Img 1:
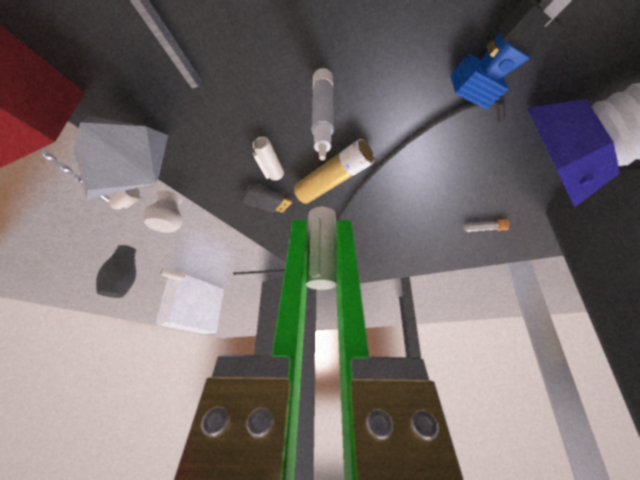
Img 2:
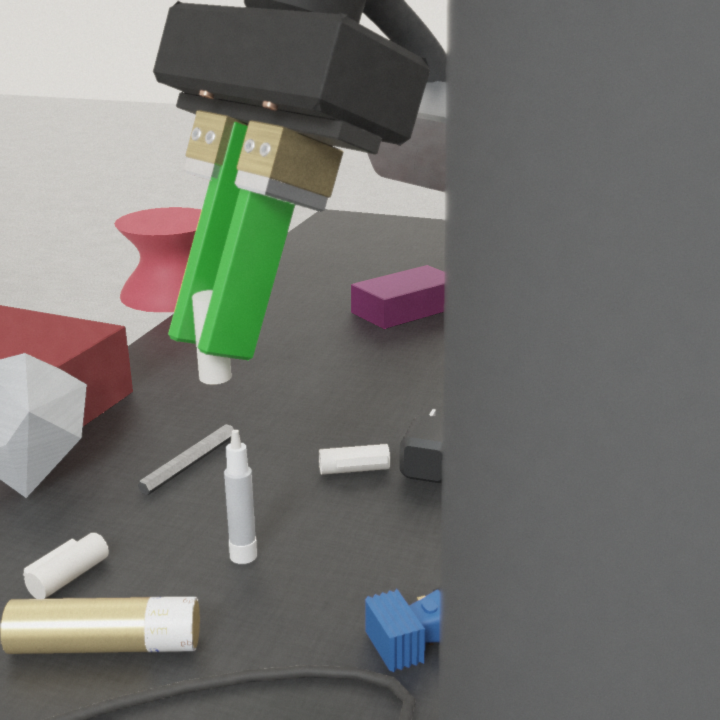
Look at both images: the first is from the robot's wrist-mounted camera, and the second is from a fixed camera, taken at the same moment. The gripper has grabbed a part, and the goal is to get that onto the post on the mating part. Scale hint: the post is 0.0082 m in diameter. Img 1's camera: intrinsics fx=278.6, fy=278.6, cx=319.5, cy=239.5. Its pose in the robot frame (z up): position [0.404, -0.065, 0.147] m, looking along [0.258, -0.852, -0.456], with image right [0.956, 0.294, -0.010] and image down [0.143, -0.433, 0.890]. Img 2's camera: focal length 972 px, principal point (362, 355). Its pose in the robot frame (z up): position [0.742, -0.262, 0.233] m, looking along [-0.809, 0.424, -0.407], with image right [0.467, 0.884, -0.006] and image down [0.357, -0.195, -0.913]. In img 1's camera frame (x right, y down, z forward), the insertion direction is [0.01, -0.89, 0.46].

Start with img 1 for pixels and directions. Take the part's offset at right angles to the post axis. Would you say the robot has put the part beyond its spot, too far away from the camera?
Yes
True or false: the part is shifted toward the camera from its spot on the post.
False
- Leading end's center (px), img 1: (322, 213)
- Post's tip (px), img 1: (322, 157)
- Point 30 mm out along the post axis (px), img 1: (321, 215)
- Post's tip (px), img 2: (235, 431)
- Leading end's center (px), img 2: (215, 377)
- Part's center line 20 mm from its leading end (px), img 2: (211, 326)
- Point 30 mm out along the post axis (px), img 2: (230, 358)
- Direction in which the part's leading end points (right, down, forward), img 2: [0.01, 0.91, 0.40]
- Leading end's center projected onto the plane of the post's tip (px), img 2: (220, 438)
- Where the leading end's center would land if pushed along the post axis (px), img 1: (322, 169)
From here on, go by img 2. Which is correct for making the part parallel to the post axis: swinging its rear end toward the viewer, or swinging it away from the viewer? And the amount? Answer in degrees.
0 deg
